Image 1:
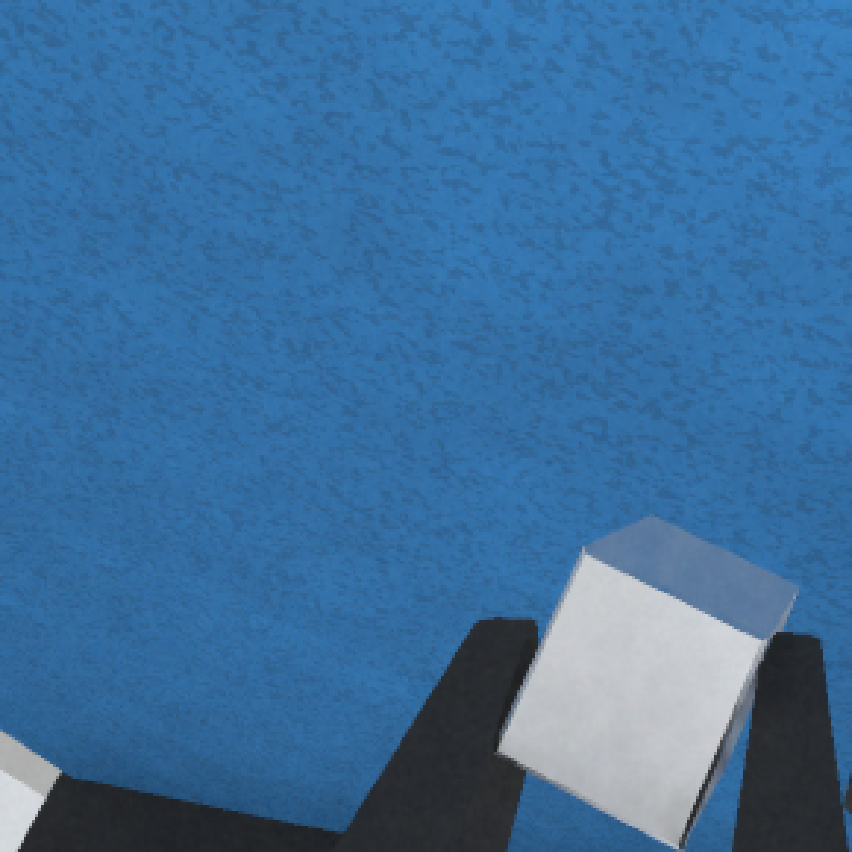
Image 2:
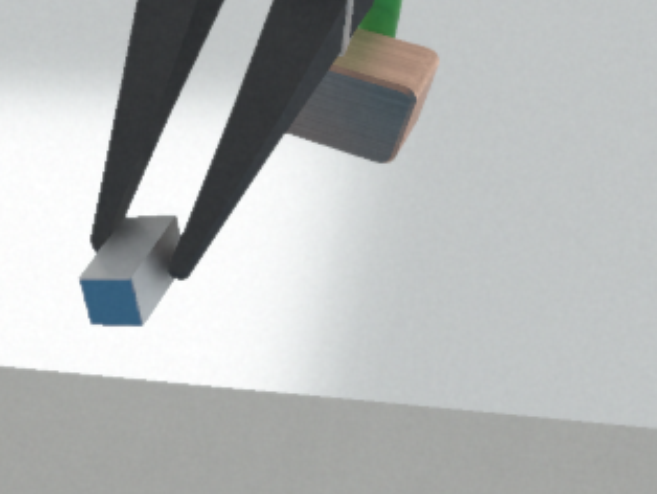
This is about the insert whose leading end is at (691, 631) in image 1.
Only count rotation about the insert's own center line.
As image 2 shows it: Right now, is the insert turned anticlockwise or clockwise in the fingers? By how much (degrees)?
Anticlockwise, 22°

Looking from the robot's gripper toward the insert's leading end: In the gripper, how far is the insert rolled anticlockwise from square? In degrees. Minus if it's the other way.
-22

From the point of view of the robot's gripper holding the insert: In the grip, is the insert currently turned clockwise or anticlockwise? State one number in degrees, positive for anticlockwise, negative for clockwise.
-22
